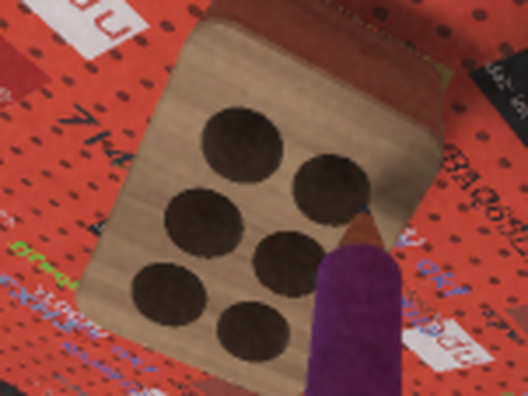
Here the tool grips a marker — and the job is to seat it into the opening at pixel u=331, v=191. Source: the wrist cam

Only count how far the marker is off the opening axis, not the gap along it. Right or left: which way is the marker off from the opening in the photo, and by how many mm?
Right, 7.2 mm

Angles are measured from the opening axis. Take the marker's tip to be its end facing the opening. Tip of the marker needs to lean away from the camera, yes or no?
Yes

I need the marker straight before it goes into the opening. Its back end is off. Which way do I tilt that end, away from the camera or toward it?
Toward the camera.

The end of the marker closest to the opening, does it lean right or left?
It leans left.

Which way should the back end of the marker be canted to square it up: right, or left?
It should be canted left.
